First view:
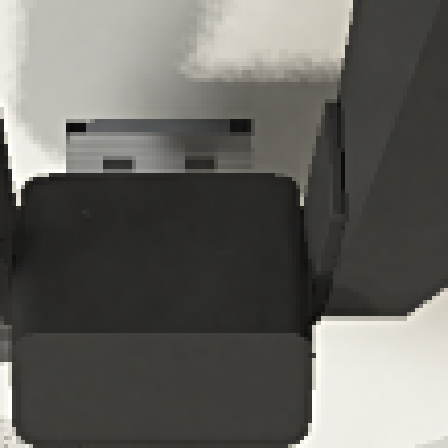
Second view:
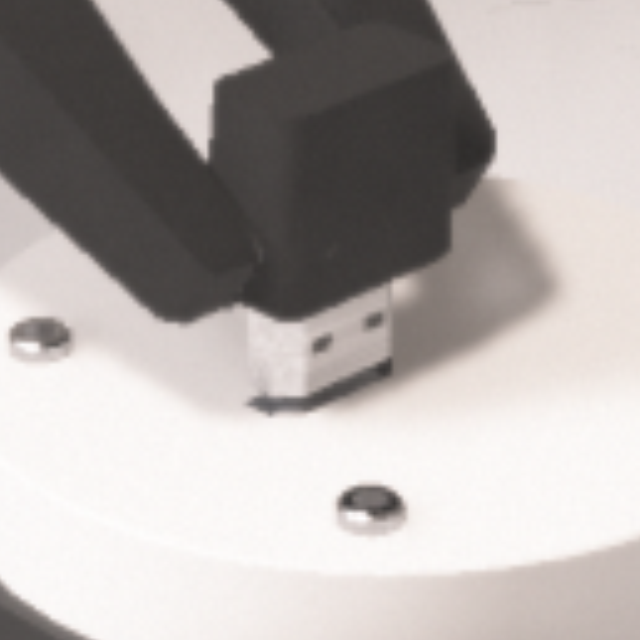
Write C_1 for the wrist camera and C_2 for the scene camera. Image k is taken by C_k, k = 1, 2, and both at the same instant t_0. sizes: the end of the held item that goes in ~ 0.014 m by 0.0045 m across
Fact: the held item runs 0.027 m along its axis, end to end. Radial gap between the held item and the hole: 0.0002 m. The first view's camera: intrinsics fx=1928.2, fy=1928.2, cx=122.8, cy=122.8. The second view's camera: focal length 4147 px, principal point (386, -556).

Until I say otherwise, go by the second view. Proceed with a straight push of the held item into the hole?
Yes. It's lined up and straight, so push it straight in.
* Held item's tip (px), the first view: (158, 156)
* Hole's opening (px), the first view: (158, 146)
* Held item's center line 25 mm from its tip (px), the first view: (161, 371)
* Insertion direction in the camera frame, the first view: [0.01, -0.55, 0.84]
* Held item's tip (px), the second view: (327, 370)
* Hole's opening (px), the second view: (327, 384)
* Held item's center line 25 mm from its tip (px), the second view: (334, 91)
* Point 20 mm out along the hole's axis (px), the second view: (330, 162)
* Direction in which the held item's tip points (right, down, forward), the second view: [-0.02, 0.96, 0.26]
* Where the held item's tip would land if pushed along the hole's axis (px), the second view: (327, 384)
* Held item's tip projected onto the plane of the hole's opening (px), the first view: (158, 146)
